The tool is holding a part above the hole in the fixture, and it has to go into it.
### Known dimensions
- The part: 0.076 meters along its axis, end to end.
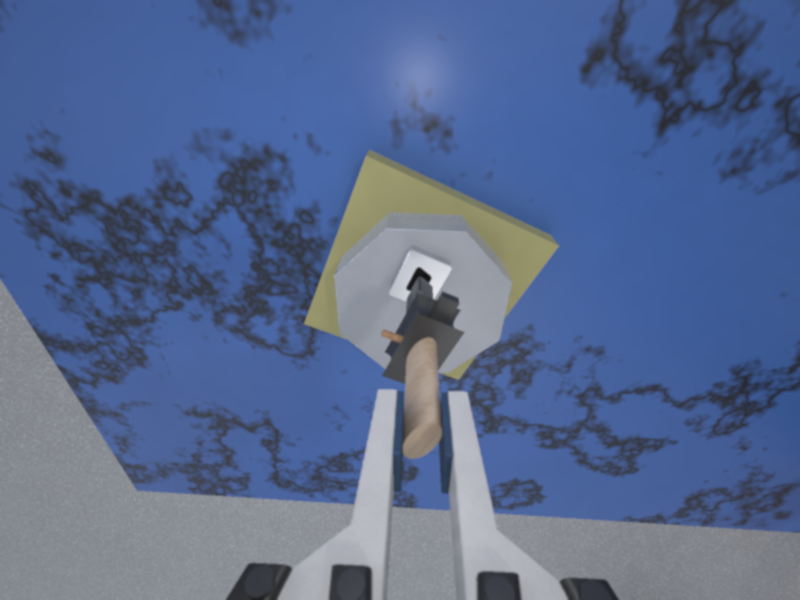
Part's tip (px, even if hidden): (420, 290)
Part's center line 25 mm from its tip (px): (420, 325)
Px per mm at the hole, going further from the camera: 1.7
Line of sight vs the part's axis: 31 deg
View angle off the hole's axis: 30 deg
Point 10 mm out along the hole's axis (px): (419, 291)
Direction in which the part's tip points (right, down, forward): [0.04, -0.54, 0.84]
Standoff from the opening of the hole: 24.1 mm
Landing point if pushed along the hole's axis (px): (420, 265)
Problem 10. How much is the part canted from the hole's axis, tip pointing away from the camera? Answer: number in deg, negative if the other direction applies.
0
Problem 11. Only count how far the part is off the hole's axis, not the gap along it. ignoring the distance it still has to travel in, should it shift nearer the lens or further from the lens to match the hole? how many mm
further from the lens, 9.1 mm
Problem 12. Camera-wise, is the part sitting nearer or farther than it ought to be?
nearer
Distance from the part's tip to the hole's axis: 9.2 mm
